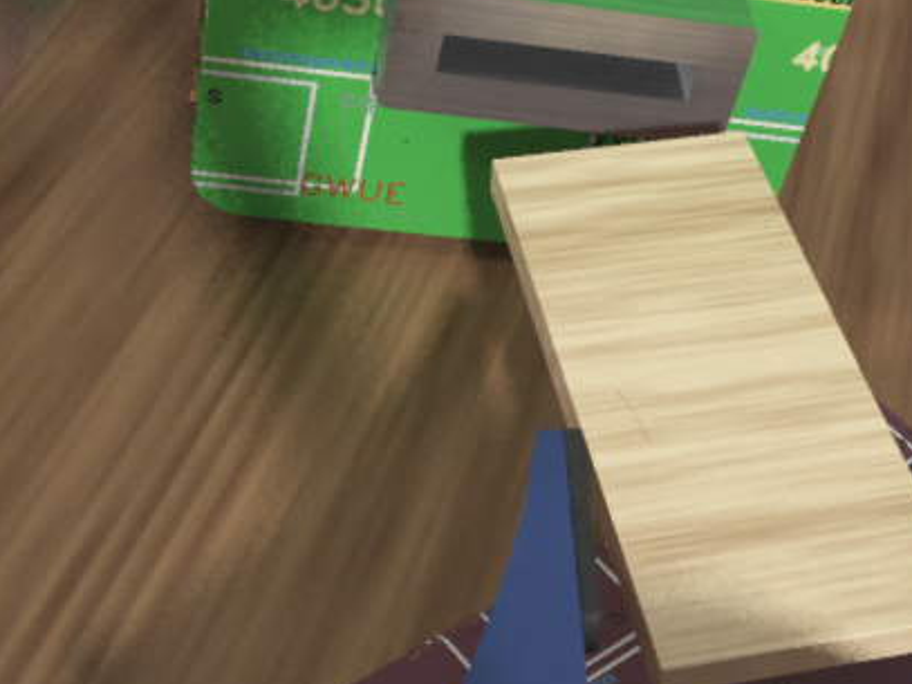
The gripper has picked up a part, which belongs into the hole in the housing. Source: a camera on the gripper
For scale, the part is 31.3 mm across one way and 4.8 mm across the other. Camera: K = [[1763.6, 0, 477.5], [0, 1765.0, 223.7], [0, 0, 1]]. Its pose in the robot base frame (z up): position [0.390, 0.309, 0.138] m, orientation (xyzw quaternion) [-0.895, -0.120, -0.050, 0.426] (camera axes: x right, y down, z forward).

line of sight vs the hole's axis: 36 deg
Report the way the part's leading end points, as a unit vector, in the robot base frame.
[-0.39, 0.92, 0.03]
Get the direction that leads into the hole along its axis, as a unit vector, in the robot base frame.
[-0.24, 0.97, 0.00]
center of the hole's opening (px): [567, 68]
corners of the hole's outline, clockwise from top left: [443, 34], [698, 65], [686, 102], [435, 72]
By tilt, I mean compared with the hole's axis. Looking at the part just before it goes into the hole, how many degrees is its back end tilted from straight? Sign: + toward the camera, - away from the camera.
-5°
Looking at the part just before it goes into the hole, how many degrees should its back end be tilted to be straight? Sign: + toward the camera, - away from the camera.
+5°
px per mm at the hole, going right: 8.1
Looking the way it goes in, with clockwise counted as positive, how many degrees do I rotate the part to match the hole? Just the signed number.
+9
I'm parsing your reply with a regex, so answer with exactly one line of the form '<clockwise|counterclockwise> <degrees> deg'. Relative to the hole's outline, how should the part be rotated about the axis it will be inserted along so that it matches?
clockwise 9 deg
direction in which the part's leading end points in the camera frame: [-0.21, -0.69, 0.70]
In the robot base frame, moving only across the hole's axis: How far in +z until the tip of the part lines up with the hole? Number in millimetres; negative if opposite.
+5
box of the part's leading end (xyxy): [490, 130, 742, 188]
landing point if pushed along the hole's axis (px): [606, 104]
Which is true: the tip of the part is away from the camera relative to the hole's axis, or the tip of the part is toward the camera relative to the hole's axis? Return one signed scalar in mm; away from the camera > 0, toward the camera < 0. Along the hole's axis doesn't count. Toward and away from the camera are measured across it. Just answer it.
+7
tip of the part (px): [617, 159]
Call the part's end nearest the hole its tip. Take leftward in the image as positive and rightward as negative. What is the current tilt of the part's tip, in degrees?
8°
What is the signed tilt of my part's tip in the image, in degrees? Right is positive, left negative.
-8°
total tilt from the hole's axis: 9 deg
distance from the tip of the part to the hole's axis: 8 mm
